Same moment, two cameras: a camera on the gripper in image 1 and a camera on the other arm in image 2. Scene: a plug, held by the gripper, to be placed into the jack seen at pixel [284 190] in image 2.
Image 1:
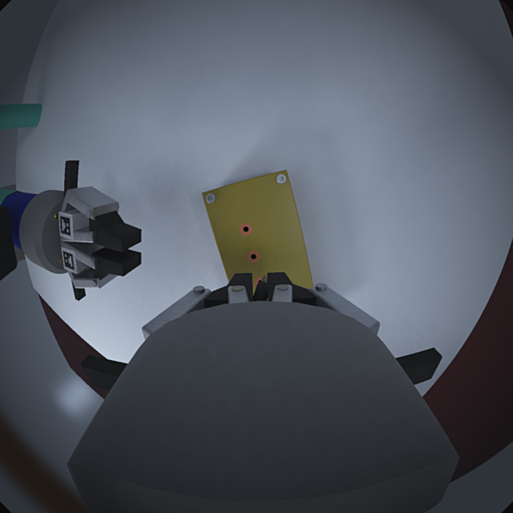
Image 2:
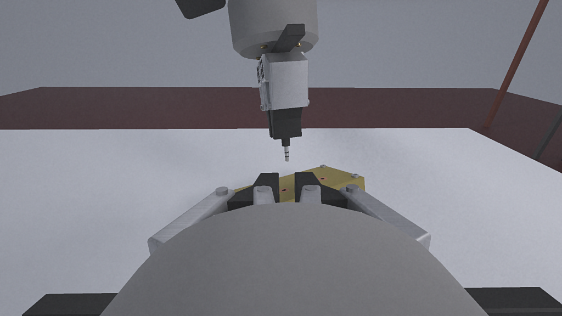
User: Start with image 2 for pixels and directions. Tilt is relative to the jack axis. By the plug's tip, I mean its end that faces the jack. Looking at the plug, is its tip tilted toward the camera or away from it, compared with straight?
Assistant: away
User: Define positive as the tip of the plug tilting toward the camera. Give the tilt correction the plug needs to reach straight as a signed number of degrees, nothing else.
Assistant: 6
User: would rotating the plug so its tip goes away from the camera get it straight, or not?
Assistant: no
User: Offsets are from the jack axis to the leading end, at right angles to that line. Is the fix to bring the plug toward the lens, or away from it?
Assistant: Toward the lens, 8.3 mm.
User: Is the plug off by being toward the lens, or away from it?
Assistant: Away from the lens, 8.3 mm.
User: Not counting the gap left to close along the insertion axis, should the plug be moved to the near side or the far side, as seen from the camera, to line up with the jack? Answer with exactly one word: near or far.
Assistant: near
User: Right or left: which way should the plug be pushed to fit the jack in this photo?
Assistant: It should be pushed to the left.
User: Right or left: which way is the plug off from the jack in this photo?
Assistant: It's off to the right.
